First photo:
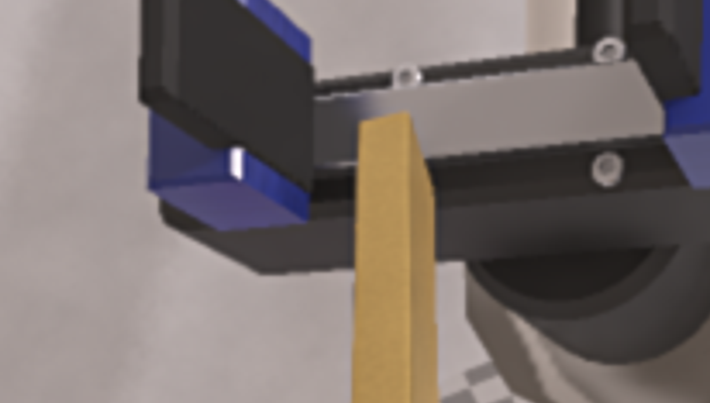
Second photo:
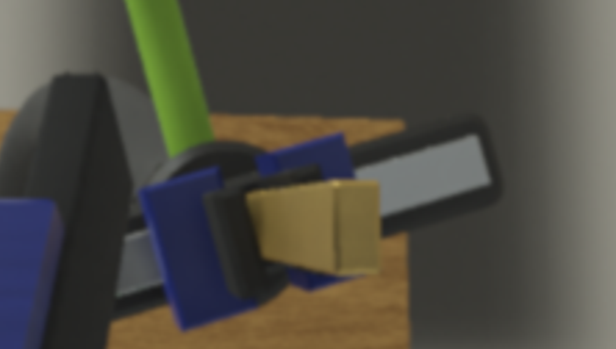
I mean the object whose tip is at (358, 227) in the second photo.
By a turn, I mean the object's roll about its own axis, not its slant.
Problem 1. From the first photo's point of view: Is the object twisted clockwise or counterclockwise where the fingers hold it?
Counterclockwise

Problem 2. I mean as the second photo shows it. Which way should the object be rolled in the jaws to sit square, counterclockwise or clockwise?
Counterclockwise
